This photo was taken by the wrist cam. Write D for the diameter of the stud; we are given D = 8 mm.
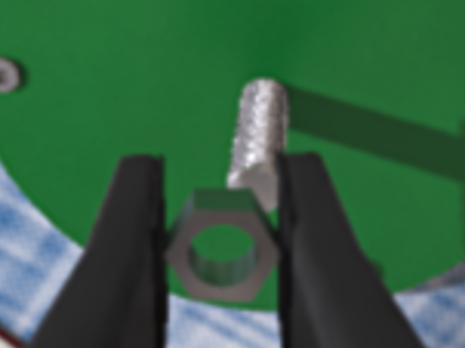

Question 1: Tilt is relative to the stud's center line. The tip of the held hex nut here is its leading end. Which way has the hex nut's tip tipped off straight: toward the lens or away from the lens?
Away from the lens, by 6°.

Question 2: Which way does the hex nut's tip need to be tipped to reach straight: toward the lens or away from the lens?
Toward the lens, by 6°.
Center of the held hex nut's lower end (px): (222, 231)
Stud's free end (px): (254, 191)
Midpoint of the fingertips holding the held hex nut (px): (221, 233)
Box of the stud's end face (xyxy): [227, 167, 281, 215]
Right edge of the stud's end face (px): (281, 195)
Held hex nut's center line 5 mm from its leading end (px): (222, 249)
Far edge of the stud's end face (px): (251, 215)
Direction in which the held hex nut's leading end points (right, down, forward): [-0.02, -0.35, 0.94]
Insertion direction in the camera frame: [0.07, -0.43, 0.90]
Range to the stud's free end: 15.6 cm
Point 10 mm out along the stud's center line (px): (250, 229)
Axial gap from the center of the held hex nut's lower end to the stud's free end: 10.7 mm
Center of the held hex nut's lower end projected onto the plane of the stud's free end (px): (228, 190)
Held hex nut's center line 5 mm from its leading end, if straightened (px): (219, 252)
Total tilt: 7°
